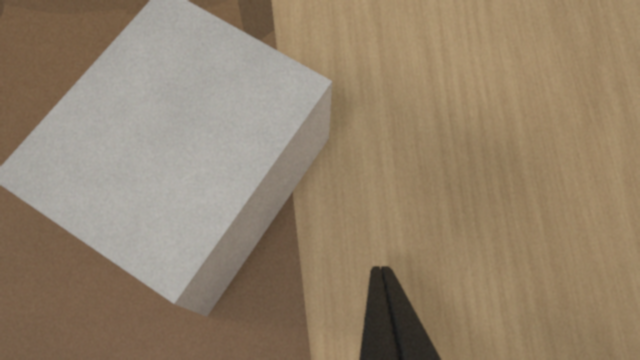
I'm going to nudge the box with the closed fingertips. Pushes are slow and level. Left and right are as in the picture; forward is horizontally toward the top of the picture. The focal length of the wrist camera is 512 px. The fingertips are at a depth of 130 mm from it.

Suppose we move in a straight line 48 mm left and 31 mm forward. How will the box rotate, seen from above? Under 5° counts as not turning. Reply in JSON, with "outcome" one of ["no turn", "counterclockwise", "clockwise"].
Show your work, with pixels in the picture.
The push goes from (380, 270) to (202, 158).
In the picture, it goes mostly left.
The center of mass is at (185, 155). Projected to the push's height, it's at (180, 147).
The push's line passes through the center of mass.
Pushing left, through the center of mass, slides it with almost no turn.
Answer: {"outcome": "no turn"}

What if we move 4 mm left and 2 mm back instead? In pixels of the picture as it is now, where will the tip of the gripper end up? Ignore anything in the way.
(364, 277)

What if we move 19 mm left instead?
(304, 270)

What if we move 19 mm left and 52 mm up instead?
(297, 217)

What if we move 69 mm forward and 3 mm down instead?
(370, 44)
